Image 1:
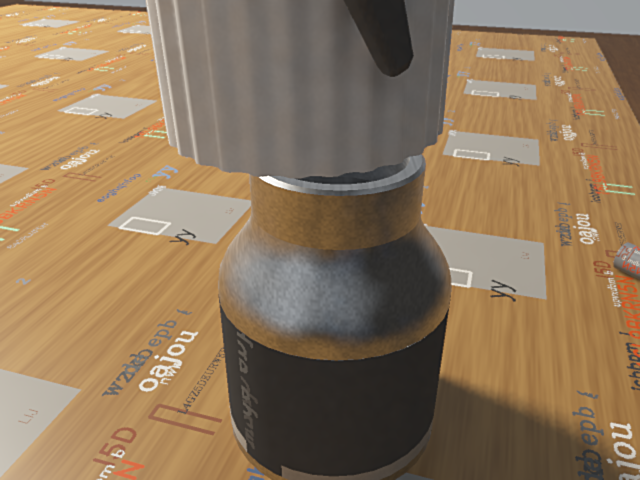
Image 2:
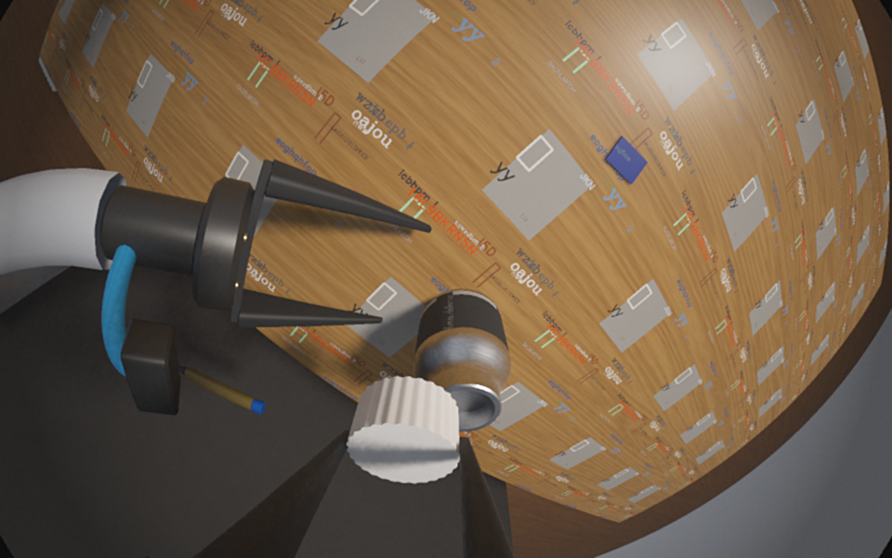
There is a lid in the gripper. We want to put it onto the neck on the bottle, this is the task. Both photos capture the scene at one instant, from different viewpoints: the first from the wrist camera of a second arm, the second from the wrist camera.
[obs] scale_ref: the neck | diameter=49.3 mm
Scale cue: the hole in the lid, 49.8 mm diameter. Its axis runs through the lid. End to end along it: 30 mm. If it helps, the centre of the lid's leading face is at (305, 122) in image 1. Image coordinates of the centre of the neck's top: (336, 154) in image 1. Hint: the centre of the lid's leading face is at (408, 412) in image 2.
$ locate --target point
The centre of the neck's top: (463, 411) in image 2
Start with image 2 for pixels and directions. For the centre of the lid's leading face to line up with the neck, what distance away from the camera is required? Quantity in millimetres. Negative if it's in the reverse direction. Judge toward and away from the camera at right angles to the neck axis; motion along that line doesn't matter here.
+24
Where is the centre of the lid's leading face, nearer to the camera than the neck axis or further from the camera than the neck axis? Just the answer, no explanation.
nearer
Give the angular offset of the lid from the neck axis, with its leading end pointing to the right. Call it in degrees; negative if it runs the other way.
0
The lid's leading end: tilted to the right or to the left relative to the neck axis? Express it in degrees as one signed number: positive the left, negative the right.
0
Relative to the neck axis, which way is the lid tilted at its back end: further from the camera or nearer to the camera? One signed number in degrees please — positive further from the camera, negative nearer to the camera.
-1
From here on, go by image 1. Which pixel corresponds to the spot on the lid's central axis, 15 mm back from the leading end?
(302, 45)
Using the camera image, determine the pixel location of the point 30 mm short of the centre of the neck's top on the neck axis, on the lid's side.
(339, 43)
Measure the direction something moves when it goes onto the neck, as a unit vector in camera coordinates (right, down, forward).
[0.00, 0.87, 0.50]
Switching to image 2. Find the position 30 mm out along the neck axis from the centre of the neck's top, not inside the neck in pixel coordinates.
(465, 449)
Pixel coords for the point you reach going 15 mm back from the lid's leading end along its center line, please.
(405, 433)
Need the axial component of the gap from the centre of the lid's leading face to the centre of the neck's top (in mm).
22
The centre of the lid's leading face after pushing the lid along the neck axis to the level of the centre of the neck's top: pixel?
(412, 383)
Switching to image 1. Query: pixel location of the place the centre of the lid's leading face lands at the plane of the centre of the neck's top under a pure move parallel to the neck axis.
(306, 221)
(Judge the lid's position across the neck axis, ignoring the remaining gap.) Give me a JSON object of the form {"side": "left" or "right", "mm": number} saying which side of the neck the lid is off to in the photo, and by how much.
{"side": "left", "mm": 7}
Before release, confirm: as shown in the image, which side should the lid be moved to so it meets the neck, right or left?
Right
